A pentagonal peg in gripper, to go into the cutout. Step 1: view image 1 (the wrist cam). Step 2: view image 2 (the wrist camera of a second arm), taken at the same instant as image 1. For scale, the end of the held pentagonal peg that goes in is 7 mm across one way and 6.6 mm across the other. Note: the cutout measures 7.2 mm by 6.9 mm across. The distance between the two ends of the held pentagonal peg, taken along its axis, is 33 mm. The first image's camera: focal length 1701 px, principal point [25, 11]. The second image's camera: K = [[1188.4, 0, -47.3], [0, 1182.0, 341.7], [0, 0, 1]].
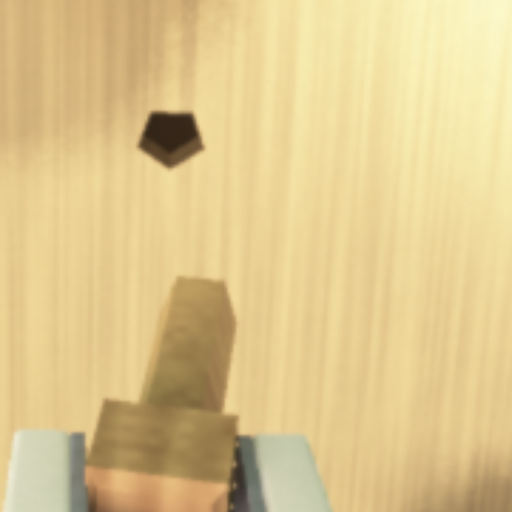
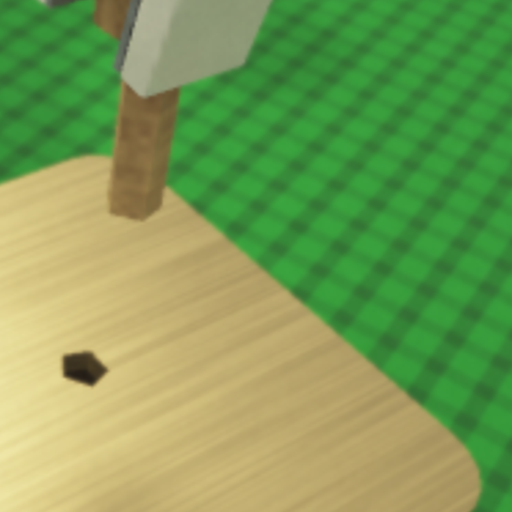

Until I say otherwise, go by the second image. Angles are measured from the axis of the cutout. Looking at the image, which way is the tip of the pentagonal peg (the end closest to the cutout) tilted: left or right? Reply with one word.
right
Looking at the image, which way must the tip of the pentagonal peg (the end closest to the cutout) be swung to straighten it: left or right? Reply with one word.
left
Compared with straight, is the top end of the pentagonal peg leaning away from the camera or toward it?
Away
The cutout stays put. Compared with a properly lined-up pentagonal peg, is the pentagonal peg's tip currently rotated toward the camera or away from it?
The tip is rotated 5° toward the camera.
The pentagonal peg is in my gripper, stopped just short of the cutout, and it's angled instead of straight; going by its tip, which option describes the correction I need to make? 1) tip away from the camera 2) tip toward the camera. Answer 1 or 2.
1
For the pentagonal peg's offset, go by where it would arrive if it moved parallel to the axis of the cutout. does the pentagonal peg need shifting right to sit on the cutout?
no
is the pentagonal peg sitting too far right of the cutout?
yes
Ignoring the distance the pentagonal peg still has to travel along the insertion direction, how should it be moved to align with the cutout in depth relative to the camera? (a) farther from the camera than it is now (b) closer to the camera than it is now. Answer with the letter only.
a
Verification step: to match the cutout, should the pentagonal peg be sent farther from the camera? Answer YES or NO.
YES
